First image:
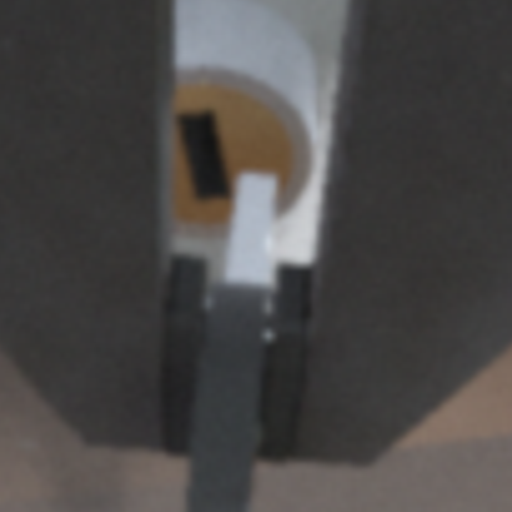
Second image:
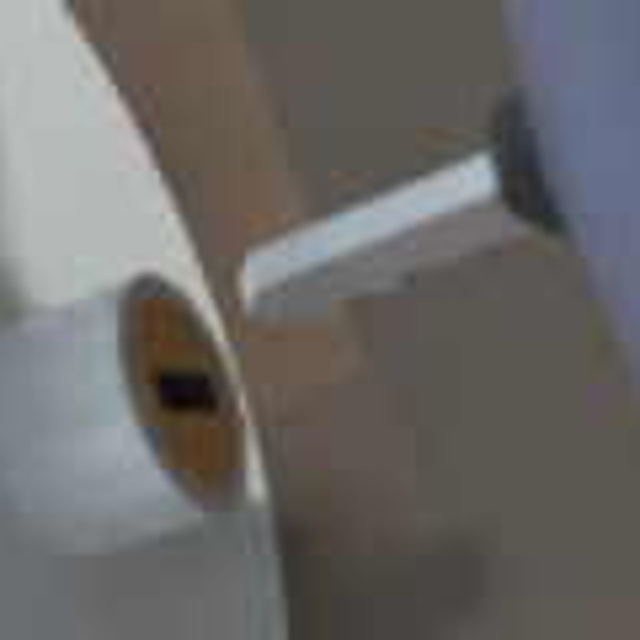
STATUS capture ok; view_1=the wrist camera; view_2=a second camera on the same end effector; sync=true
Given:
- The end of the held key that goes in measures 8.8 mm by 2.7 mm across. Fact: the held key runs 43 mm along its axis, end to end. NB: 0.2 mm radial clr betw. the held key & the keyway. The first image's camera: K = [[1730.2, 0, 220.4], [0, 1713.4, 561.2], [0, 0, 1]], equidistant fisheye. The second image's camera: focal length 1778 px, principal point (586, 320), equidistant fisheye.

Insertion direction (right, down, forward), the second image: [-0.92, 0.32, 0.21]
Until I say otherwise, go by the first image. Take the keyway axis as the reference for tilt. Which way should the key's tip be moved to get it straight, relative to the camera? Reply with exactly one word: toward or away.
toward
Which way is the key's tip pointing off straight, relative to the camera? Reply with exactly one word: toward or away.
away
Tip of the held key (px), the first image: (256, 204)
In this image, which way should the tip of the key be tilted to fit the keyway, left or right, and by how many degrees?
Left, 2 degrees
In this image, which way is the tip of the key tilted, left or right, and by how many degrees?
Right, 2 degrees
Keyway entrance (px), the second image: (185, 392)
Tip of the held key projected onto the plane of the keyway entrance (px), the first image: (260, 153)
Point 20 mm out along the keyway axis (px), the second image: (435, 301)
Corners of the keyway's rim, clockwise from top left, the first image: (175, 113), (214, 109), (233, 197), (195, 201)
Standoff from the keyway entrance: 7.0 mm
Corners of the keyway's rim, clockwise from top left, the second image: (149, 369), (207, 373), (219, 414), (161, 413)
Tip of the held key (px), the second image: (253, 300)
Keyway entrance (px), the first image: (204, 156)
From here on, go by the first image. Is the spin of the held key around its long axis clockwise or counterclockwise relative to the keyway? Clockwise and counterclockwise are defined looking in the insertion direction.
Clockwise
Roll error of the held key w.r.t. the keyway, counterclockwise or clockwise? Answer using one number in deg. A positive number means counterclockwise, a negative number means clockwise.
-12
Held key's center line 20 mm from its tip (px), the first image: (239, 346)
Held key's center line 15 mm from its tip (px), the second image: (433, 227)
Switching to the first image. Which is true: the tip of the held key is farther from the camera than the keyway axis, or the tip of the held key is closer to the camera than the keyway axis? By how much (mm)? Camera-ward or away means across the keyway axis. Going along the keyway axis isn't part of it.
0.7 mm closer
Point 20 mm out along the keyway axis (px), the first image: (188, 312)
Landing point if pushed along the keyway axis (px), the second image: (170, 332)
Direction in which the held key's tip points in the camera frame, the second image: [-0.88, 0.33, 0.33]
